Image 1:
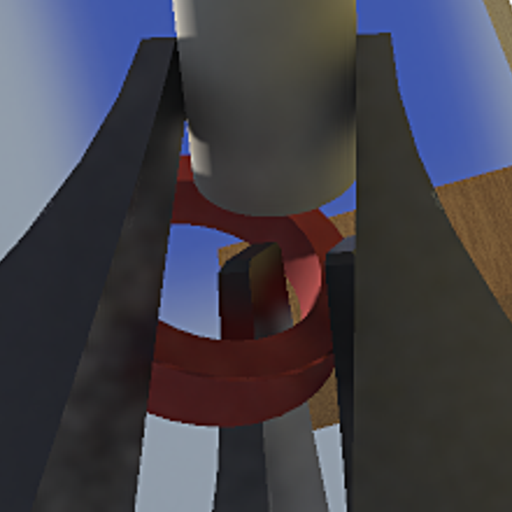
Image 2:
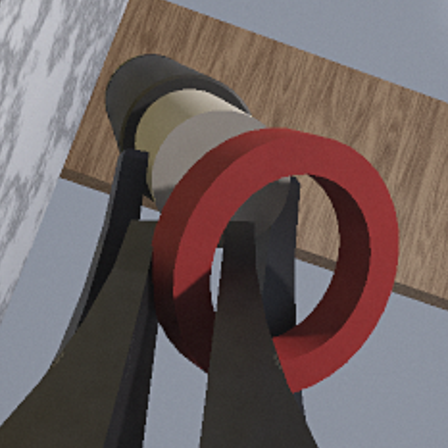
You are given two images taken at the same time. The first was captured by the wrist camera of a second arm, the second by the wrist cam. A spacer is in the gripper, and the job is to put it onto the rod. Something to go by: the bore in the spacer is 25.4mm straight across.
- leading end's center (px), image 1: [216, 254]
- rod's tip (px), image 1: [277, 165]
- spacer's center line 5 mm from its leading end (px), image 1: [204, 285]
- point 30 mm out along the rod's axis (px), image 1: [290, 352]
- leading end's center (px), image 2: [265, 254]
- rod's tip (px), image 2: [221, 180]
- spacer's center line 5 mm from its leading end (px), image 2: [284, 263]
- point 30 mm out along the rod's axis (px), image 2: [262, 225]
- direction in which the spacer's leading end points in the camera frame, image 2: [-0.55, -0.21, 0.81]
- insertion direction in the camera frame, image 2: [-0.22, -0.20, 0.95]
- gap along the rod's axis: 6 mm
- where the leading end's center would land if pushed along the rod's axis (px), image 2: [257, 244]
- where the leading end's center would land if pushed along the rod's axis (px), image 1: [211, 210]

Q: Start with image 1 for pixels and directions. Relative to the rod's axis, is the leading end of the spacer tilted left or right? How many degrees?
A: 20 degrees right

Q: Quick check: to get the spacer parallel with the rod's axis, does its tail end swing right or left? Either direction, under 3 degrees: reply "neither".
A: right

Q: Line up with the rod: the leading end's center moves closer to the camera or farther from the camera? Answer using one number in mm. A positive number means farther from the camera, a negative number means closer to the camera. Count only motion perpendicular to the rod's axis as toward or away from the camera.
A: 7

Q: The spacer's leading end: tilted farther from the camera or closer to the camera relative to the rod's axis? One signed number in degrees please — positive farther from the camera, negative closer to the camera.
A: -5

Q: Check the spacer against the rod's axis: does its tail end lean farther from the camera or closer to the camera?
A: farther

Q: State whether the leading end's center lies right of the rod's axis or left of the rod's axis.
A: left

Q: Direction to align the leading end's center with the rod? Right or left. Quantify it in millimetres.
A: 8 mm right

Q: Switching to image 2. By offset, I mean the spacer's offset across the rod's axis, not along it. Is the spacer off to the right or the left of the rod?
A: It's off to the right.

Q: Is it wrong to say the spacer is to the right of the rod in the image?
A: No
